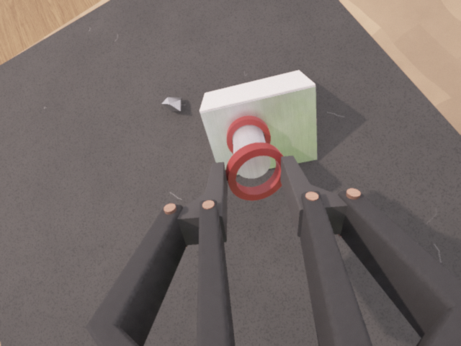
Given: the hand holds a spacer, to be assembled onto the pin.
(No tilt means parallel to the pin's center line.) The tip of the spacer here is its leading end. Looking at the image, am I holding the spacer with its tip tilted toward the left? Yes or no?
Yes
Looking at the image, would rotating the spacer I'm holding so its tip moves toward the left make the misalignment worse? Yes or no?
Yes
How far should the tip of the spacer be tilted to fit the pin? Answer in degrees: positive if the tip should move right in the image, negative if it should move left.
+12°
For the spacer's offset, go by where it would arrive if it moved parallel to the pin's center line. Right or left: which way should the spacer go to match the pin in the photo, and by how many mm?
Left, 1 mm
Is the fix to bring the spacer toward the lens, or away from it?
Away from the lens, 7 mm.
